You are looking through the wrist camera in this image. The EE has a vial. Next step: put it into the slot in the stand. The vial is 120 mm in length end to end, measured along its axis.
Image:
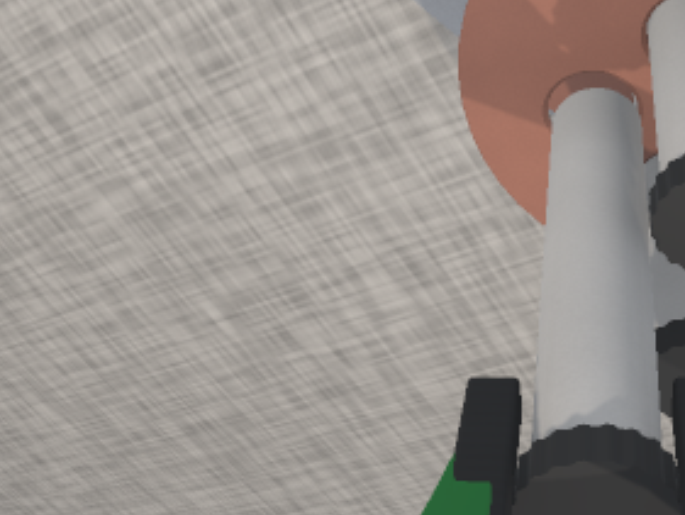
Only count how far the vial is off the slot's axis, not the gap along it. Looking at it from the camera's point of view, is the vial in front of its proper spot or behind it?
front
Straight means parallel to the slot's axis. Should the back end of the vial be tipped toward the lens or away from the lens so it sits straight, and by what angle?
Away from the lens, 7°
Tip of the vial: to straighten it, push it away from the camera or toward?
Toward
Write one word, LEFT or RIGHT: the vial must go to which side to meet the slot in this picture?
LEFT
